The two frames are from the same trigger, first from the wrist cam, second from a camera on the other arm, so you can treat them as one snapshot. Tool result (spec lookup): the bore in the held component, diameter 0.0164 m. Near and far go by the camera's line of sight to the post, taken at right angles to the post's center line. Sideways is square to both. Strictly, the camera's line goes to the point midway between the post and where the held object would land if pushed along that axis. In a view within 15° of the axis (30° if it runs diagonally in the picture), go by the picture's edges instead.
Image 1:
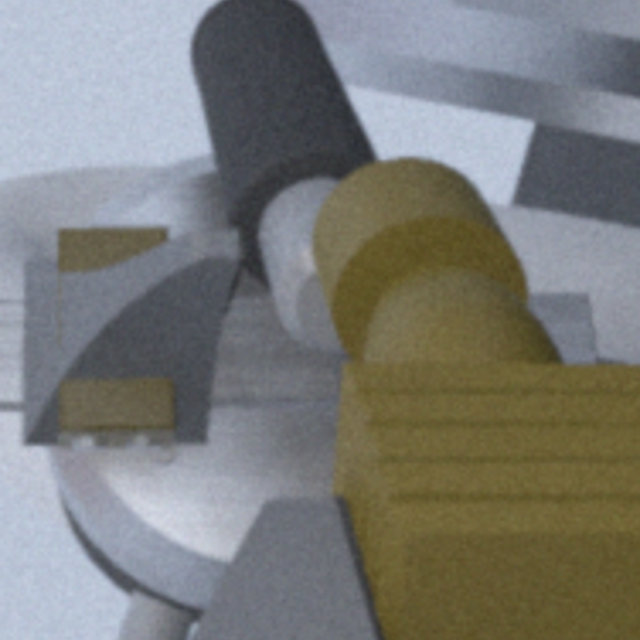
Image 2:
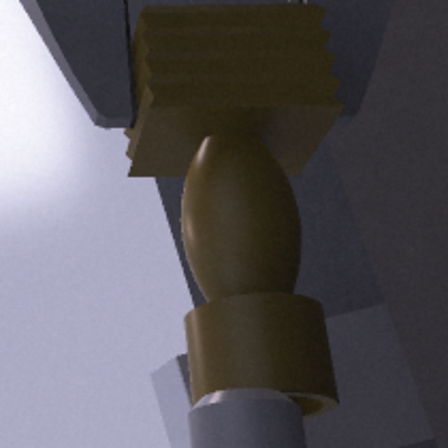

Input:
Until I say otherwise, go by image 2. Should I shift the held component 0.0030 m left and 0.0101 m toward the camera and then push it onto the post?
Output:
Yes. It's already straight, so go ahead.

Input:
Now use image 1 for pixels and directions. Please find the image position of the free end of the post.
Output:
(343, 303)

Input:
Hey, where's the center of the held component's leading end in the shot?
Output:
(401, 238)

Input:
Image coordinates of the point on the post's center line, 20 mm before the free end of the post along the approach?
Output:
(378, 400)

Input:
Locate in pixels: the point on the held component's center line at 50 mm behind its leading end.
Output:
(529, 527)

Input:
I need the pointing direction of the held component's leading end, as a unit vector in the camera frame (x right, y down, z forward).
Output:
[-0.01, -0.35, 0.94]

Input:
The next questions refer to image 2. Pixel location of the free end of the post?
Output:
(241, 398)

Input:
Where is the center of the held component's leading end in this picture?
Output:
(265, 409)

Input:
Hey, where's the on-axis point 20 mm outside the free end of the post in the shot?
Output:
(223, 264)

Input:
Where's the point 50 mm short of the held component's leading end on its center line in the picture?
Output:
(224, 114)

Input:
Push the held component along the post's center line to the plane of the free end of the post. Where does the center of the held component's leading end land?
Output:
(265, 414)

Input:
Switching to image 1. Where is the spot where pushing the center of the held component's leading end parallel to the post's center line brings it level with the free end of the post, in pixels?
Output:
(399, 235)
